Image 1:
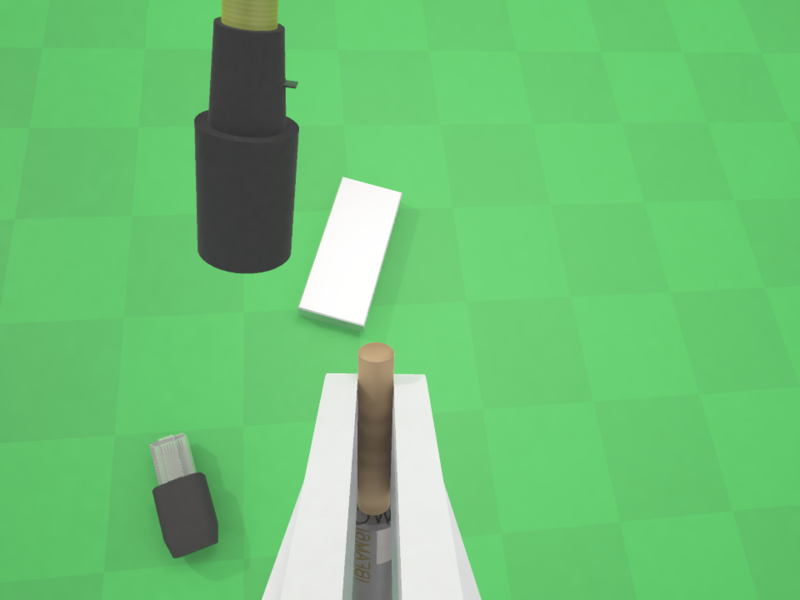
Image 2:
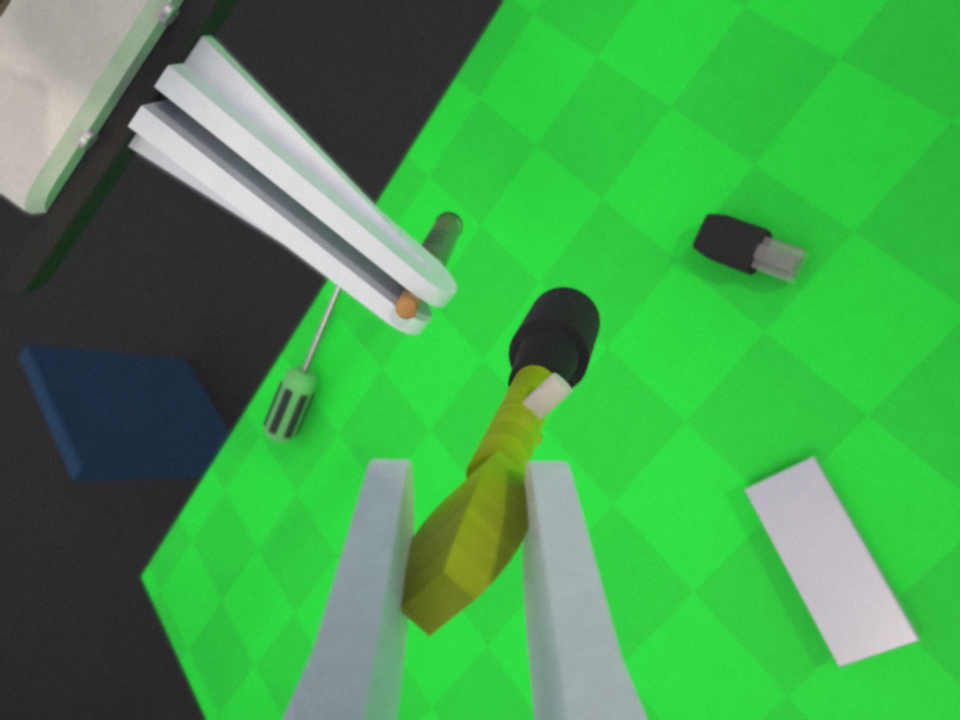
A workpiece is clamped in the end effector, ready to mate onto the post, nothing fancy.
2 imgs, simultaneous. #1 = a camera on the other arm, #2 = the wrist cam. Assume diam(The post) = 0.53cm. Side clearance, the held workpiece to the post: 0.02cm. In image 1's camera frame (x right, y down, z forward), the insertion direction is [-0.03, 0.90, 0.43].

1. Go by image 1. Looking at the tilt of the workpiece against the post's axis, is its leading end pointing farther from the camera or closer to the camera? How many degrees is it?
farther, 8°

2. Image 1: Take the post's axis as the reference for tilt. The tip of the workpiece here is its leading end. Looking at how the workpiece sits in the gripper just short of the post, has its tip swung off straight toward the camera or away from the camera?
Its tip has swung 8° away from the camera.

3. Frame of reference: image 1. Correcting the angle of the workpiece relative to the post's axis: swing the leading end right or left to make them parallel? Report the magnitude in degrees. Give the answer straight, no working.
right, 6°

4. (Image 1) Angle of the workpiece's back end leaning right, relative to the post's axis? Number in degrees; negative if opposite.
6

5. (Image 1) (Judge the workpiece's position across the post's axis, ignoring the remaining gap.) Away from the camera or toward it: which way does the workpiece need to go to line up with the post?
toward

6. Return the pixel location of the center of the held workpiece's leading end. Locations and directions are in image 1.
(245, 250)

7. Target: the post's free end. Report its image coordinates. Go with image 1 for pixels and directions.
(376, 349)

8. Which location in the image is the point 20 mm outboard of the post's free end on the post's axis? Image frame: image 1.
(378, 216)

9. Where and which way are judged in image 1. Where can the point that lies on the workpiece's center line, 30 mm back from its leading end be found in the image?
(248, 82)

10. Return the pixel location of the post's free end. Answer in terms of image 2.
(405, 309)

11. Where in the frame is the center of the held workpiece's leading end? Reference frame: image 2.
(564, 321)

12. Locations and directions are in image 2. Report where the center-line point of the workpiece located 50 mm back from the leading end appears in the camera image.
(523, 411)

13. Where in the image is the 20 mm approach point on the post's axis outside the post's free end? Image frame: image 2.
(391, 337)

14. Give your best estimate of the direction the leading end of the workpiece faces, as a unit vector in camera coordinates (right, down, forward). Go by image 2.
[0.24, -0.34, 0.91]

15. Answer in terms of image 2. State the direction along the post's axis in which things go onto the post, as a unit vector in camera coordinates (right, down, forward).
[0.07, -0.35, 0.93]

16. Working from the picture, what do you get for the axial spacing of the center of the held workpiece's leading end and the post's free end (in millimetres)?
3.4 mm

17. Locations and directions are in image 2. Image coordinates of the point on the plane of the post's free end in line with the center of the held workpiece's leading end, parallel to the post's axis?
(563, 316)

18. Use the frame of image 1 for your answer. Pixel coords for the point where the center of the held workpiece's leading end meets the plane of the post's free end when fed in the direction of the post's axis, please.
(246, 267)
